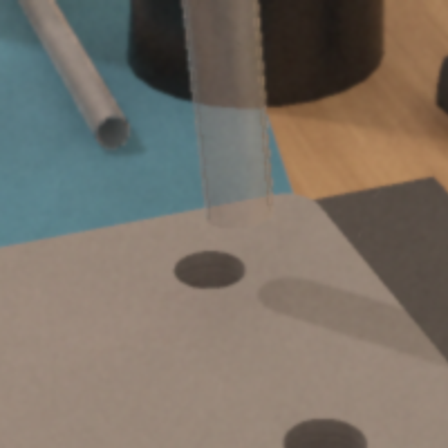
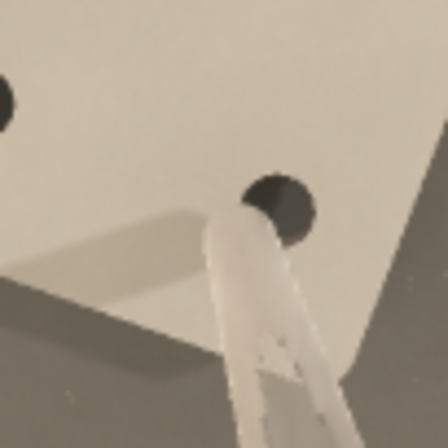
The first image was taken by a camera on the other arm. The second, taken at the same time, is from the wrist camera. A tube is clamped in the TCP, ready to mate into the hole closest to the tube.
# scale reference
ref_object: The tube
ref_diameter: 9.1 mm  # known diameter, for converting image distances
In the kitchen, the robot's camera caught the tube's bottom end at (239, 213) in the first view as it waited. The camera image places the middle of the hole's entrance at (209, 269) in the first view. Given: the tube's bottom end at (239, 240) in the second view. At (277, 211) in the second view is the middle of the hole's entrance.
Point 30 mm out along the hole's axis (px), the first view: (210, 63)
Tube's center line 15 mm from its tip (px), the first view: (229, 105)
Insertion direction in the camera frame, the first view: [0.06, 0.74, 0.67]
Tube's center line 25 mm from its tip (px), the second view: (252, 283)
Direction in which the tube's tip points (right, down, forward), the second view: [-0.10, -0.16, 0.98]
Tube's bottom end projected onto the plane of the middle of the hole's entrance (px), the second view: (245, 223)
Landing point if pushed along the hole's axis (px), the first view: (238, 278)
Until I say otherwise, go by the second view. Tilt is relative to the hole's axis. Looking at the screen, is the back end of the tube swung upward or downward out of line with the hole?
upward
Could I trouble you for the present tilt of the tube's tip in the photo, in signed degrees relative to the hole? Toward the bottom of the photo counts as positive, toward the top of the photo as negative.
+2°
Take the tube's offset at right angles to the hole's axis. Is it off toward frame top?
No
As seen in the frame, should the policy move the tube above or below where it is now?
Above
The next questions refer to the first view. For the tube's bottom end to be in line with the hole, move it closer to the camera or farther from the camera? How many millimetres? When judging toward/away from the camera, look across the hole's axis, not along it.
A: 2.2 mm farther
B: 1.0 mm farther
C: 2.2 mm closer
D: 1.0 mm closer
A
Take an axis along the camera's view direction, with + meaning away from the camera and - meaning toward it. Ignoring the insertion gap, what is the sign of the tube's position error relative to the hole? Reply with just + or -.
-
